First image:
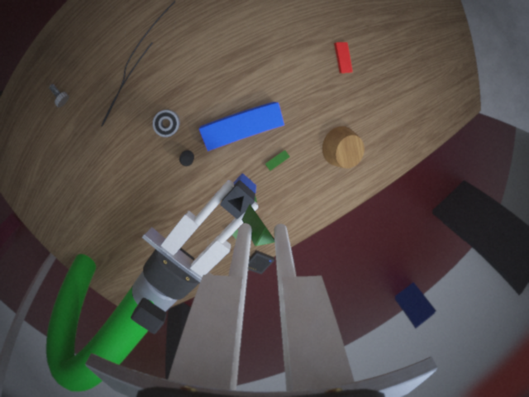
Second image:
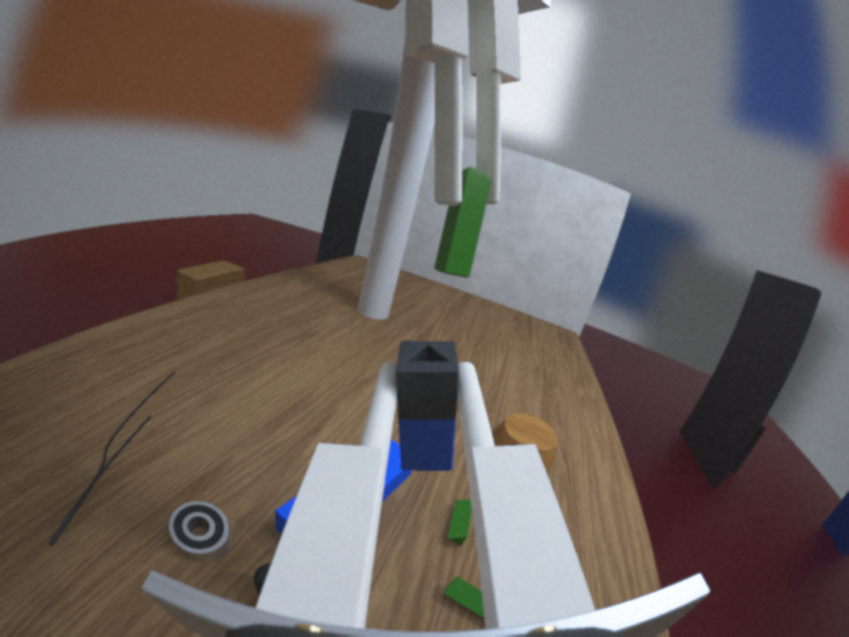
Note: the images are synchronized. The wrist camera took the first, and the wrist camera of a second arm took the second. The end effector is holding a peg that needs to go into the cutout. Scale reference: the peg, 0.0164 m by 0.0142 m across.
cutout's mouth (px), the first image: (237, 203)
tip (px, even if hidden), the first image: (250, 213)
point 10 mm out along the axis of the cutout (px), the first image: (235, 206)
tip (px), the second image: (449, 274)
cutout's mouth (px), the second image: (427, 355)
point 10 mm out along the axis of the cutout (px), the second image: (427, 333)
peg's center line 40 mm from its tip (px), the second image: (470, 183)
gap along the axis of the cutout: 31.9 mm
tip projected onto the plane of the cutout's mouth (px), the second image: (447, 342)
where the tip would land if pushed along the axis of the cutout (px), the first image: (251, 200)
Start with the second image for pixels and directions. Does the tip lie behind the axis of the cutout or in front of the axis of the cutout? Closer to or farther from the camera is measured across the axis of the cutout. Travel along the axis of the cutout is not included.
behind
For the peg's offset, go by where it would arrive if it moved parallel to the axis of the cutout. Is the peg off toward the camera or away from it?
away
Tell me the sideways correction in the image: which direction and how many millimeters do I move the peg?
Left, 8.6 mm
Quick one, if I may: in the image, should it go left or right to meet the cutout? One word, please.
left
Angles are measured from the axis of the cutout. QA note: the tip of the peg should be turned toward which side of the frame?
Right
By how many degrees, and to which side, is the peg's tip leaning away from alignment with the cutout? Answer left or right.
12.3 degrees, left
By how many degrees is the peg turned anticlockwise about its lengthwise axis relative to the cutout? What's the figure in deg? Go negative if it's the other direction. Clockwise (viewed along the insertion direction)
44.0
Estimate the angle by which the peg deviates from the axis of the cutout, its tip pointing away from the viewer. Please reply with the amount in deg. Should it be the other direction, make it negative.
-12.5
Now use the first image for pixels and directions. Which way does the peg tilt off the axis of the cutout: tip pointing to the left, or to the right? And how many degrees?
left, 16.9°
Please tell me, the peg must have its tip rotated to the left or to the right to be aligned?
To the right.
